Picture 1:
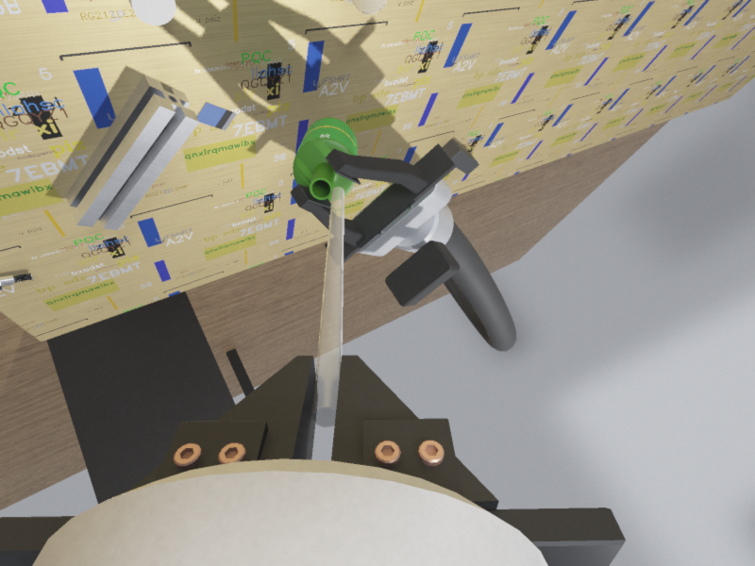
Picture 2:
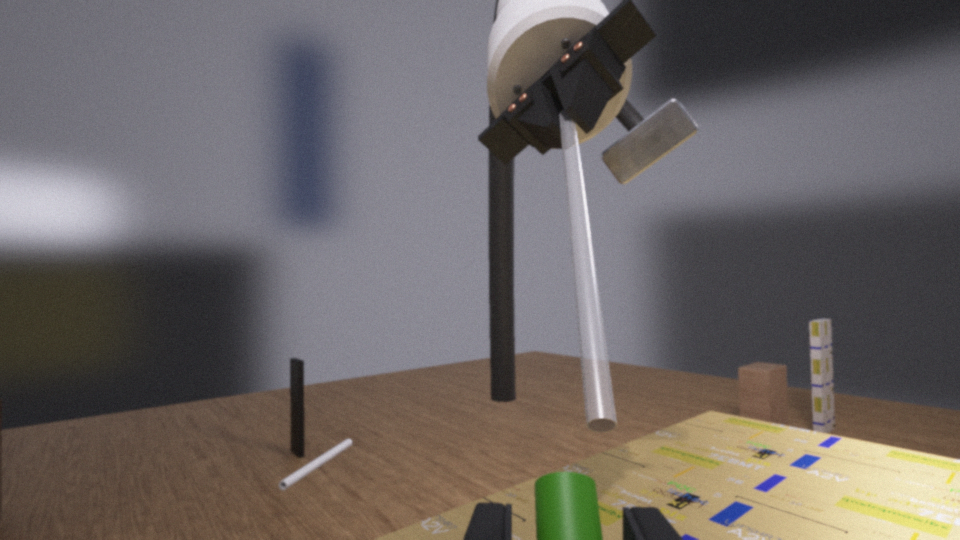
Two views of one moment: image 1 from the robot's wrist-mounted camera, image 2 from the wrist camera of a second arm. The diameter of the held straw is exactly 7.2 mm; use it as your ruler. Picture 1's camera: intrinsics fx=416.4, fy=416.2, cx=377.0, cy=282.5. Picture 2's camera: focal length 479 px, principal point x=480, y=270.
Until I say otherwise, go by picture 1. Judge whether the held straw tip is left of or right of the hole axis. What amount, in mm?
right, 10.4 mm
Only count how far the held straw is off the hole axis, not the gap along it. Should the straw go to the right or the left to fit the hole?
It should go to the left.
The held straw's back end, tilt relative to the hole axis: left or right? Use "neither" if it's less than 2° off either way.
neither
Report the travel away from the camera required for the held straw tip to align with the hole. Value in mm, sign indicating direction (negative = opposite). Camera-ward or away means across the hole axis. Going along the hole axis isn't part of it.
4.2
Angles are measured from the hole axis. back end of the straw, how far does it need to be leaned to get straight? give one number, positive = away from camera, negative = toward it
+2°
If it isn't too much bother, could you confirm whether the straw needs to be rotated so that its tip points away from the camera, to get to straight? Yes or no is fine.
No
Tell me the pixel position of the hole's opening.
x=321, y=188
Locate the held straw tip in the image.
x=338, y=192
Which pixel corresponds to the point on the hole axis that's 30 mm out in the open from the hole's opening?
x=317, y=207
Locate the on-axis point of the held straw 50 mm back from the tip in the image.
x=336, y=226
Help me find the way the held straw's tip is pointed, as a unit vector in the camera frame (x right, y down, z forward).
[-0.06, -0.51, 0.86]
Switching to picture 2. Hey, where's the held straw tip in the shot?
x=601, y=425
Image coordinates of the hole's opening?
x=564, y=485
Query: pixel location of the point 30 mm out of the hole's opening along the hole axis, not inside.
x=555, y=376
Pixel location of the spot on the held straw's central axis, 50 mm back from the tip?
x=585, y=281
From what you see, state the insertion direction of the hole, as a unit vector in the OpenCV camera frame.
[-0.05, 0.68, -0.73]
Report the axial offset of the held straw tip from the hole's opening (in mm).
11.9 mm
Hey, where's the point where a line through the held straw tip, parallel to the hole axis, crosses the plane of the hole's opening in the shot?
x=609, y=474
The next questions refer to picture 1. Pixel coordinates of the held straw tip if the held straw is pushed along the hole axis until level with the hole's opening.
x=339, y=185
